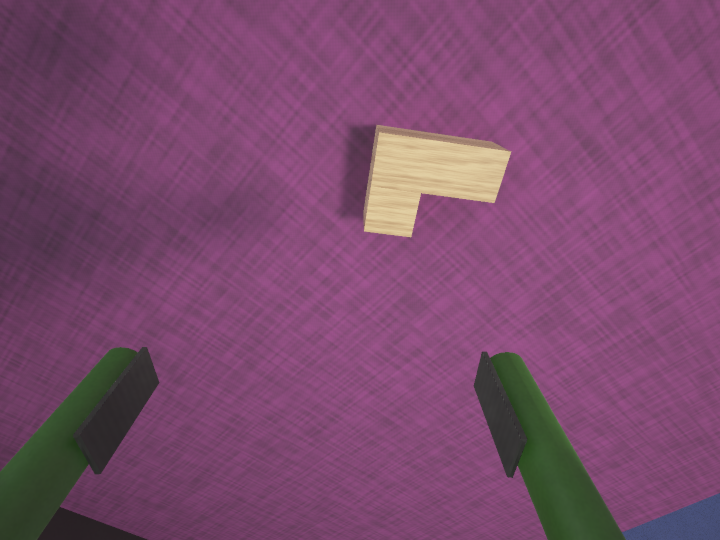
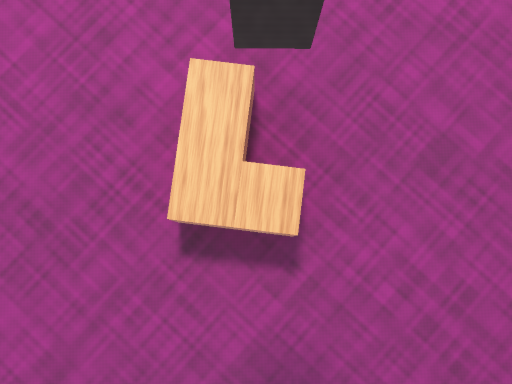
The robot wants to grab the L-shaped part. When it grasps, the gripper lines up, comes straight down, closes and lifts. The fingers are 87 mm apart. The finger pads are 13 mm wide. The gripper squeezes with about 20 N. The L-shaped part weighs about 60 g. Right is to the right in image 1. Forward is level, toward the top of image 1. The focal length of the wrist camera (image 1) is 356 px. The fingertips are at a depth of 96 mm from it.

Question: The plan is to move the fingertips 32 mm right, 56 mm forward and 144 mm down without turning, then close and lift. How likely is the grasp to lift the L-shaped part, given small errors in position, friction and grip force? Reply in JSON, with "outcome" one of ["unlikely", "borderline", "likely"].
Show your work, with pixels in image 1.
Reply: Open fingertips: [316, 98] and [475, 101]
Their height above the table: 22 mm
Way in: clear.
Between the pads: nothing. They close 9 mm to the side of it.
Answer: {"outcome": "unlikely"}

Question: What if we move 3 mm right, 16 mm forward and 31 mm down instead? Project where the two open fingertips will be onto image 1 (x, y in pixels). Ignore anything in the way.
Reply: [196, 258] and [465, 263]

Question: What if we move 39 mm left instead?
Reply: [6, 365] and [331, 369]

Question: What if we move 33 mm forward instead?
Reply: [112, 254] and [500, 260]

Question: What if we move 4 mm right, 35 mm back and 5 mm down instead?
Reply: [203, 432] and [467, 435]
